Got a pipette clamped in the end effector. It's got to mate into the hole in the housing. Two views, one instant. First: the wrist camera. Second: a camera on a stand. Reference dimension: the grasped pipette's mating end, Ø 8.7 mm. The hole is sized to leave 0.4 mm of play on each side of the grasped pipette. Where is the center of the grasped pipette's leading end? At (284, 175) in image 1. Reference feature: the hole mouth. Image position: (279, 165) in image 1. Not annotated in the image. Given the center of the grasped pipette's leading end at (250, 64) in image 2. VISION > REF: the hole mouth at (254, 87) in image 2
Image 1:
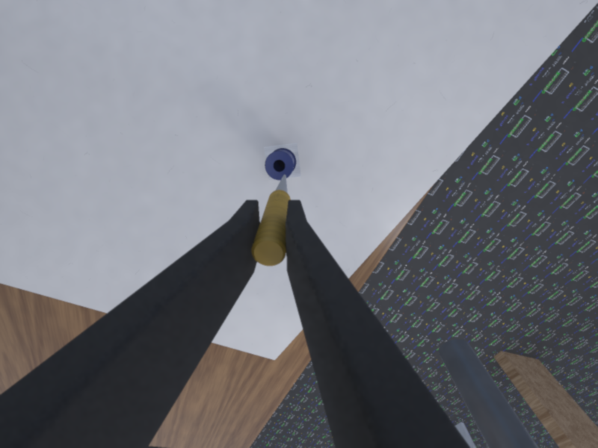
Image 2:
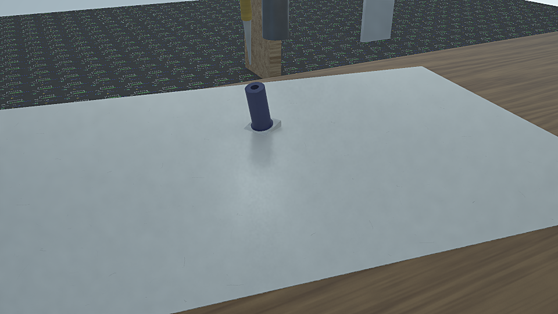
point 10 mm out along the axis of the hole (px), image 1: (278, 166)
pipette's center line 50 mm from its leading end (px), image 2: (246, 19)
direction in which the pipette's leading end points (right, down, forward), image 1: [0.00, -0.43, 0.90]
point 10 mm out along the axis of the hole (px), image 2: (253, 79)
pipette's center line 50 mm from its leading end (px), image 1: (279, 200)
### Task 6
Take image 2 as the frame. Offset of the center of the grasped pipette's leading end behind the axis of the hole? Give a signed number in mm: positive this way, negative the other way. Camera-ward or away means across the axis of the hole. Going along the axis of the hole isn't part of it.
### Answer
7.4
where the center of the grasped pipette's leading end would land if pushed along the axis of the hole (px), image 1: (286, 172)
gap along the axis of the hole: 24.7 mm
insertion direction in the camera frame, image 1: [-0.01, -0.30, 0.95]
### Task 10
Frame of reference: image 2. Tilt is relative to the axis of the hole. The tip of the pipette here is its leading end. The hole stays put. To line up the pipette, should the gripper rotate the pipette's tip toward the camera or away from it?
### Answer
Rotate the tip 5° away from the camera.
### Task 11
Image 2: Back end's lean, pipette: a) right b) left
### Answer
a
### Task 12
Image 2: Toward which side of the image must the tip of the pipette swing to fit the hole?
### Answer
Right
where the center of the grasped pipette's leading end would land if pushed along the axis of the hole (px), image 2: (254, 83)
